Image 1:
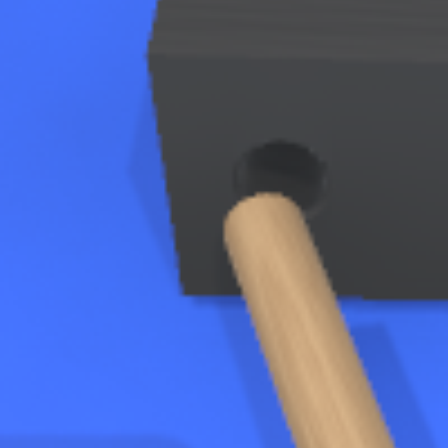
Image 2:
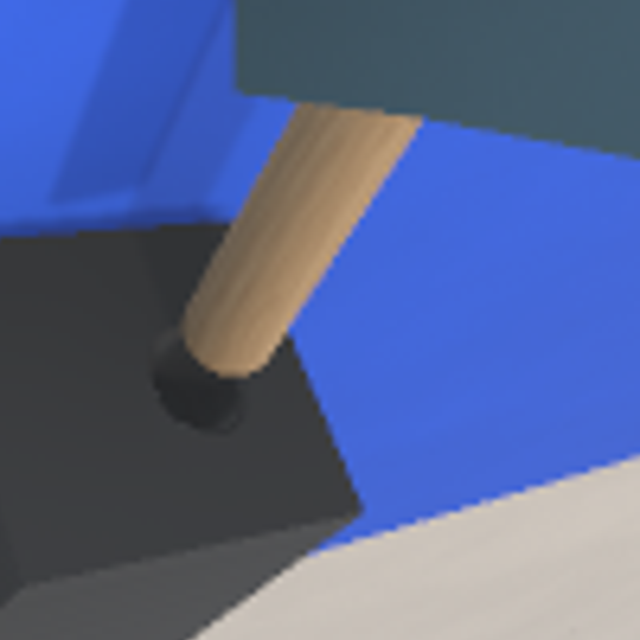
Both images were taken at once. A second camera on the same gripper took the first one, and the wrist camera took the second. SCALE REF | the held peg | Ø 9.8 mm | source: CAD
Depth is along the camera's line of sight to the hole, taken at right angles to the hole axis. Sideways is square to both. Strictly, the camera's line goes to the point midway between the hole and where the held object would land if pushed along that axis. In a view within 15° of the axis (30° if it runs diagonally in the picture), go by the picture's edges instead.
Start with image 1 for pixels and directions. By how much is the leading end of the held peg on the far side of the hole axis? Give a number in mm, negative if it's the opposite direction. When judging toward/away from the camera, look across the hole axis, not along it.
3.3
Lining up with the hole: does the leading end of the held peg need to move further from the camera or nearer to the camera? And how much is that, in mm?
Nearer, 3.3 mm
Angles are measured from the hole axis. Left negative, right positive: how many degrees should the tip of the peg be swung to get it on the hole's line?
18°
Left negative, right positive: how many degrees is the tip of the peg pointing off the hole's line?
-18°
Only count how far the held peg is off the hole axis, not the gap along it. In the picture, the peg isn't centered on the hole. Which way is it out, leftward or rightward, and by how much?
Leftward, 1.7 mm
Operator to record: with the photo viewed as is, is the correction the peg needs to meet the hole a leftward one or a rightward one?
Rightward
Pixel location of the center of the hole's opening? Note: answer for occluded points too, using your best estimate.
(282, 183)
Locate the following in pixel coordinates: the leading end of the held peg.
(263, 227)
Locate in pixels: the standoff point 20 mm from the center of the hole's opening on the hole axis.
(271, 295)
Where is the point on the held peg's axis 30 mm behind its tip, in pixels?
(328, 403)
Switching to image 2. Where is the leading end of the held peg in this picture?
(229, 330)
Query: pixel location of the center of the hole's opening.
(199, 380)
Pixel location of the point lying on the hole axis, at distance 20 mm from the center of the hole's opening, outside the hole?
(304, 286)
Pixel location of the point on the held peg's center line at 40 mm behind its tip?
(346, 133)
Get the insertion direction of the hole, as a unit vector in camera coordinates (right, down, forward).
[-0.50, 0.61, 0.61]
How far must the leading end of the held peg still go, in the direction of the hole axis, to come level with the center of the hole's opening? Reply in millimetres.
4.7 mm
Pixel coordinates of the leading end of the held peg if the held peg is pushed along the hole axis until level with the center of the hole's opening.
(205, 352)
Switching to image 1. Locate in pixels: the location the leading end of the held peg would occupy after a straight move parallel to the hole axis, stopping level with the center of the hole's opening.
(266, 202)
